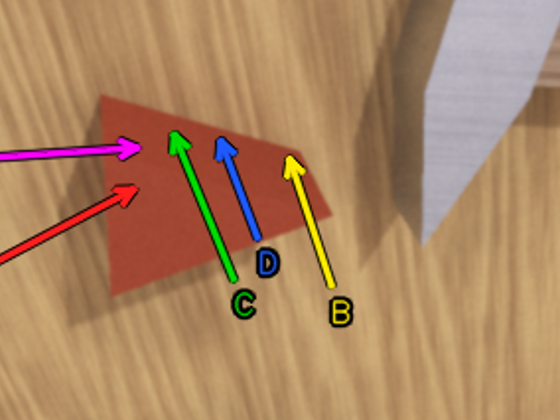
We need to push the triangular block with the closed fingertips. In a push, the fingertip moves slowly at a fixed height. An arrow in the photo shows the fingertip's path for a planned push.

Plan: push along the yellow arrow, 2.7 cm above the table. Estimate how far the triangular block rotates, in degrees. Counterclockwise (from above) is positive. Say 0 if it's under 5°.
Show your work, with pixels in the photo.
The push goes from (331, 285) to (289, 159).
In the photo, it goes mostly up.
The center of mass is at (174, 189). Projected to the push's height, it's at (176, 197).
The push's line passes right of the center of mass.
Pushing up, right of the center of mass, turns it counterclockwise.
Answer: 33
